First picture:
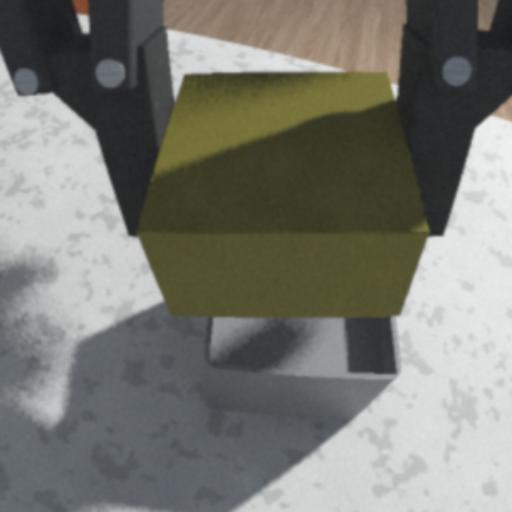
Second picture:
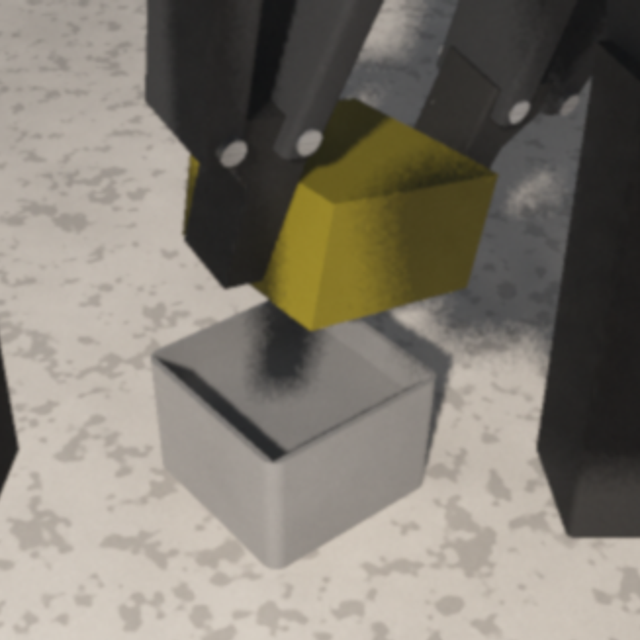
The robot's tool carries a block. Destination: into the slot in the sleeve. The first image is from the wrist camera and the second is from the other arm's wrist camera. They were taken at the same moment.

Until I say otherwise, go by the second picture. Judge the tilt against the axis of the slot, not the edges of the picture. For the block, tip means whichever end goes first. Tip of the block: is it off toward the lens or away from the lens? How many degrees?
Toward the lens, 6°
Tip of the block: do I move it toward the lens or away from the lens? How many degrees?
Away from the lens, 6°
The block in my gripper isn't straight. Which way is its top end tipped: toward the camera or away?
Away from the camera.
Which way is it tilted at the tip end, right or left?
left
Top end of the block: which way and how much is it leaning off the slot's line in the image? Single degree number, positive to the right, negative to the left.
8°
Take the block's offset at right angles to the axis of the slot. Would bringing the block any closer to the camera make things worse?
No
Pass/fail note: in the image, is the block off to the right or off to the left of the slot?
Off to the right
